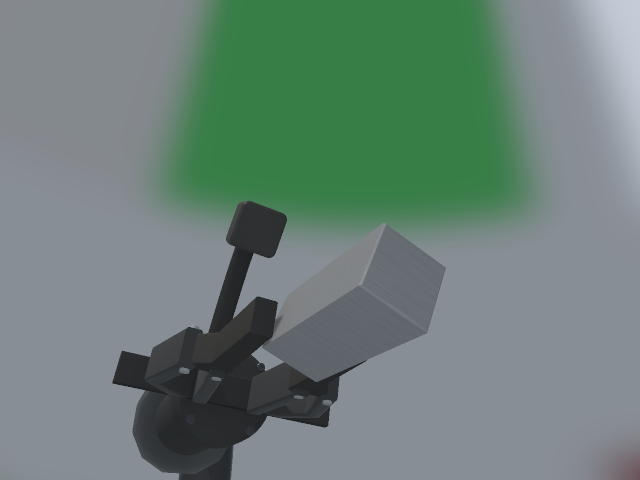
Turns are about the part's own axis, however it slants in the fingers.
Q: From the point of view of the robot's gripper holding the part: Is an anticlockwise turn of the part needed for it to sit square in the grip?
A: no
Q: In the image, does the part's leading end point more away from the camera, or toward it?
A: toward
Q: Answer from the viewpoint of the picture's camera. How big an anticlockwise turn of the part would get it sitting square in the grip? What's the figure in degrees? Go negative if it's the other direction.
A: +17
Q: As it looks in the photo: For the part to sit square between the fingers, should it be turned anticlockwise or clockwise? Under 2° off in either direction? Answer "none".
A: anticlockwise
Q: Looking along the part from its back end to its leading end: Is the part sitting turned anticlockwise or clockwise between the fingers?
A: anticlockwise
